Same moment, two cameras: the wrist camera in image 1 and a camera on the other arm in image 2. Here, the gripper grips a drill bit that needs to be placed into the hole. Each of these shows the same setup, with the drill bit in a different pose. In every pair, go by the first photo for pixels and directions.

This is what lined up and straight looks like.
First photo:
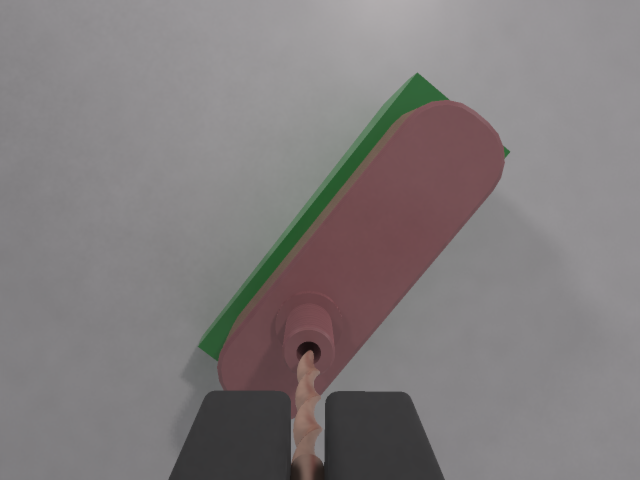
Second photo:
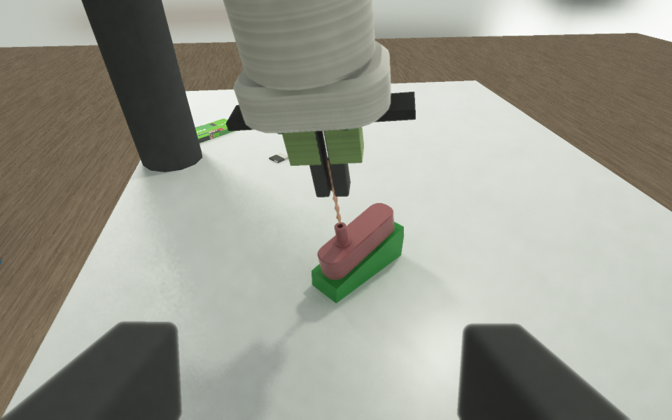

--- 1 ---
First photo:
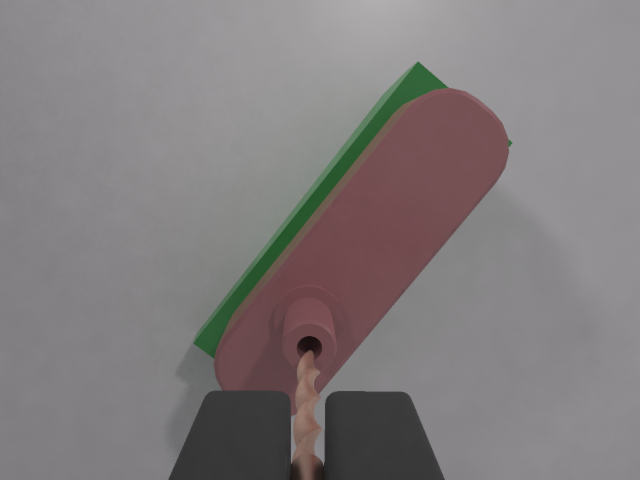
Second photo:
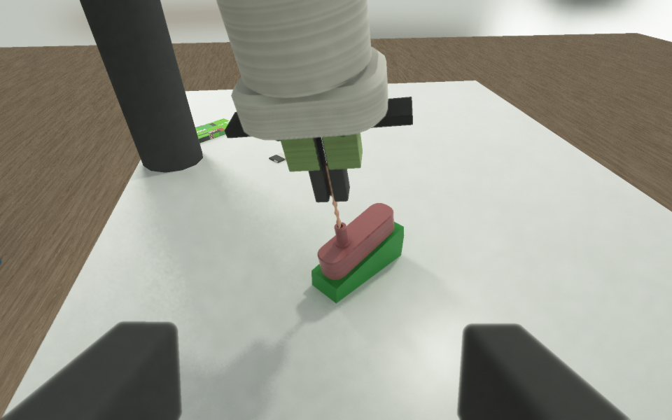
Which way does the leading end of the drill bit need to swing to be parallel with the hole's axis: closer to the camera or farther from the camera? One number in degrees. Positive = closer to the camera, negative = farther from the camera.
0
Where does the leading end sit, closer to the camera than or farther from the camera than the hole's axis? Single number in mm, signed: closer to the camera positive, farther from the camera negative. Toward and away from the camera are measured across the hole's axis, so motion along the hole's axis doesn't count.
-2
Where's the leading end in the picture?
(308, 360)

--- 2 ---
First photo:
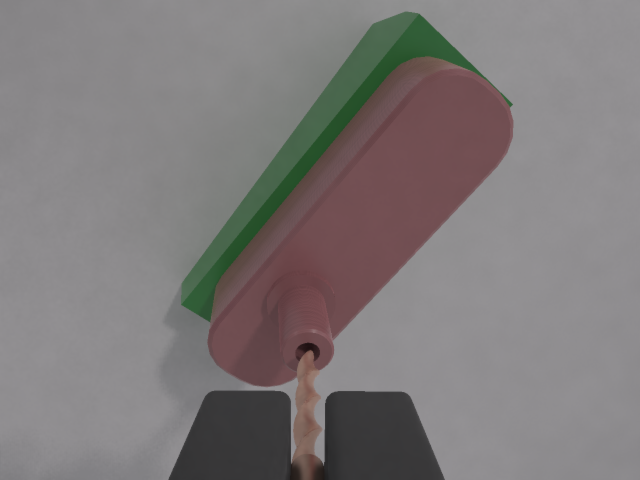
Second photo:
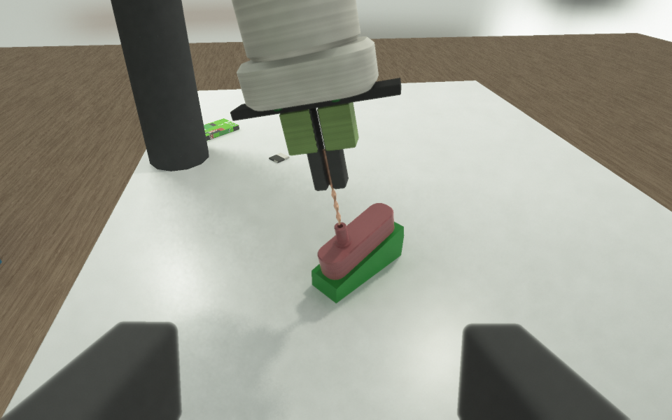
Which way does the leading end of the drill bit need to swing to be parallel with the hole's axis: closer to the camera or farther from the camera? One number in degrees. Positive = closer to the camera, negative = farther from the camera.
16
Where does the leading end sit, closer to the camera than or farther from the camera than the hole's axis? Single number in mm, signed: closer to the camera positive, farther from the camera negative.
0
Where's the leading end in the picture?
(308, 360)
